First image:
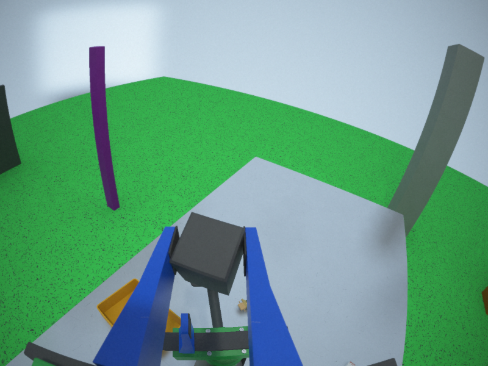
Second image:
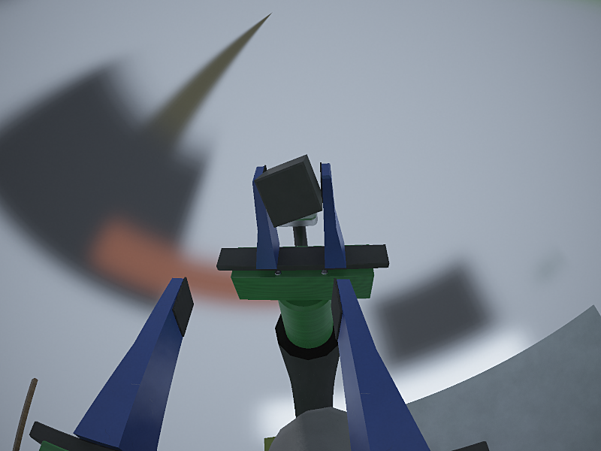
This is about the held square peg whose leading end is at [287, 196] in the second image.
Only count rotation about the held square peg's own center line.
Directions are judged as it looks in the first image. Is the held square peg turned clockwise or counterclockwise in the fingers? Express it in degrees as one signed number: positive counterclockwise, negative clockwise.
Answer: -18.4

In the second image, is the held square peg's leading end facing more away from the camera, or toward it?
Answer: Toward

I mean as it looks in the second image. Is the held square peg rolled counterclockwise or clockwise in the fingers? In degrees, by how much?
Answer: 18.4 deg counterclockwise

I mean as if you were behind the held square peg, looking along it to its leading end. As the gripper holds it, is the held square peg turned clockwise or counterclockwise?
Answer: Clockwise
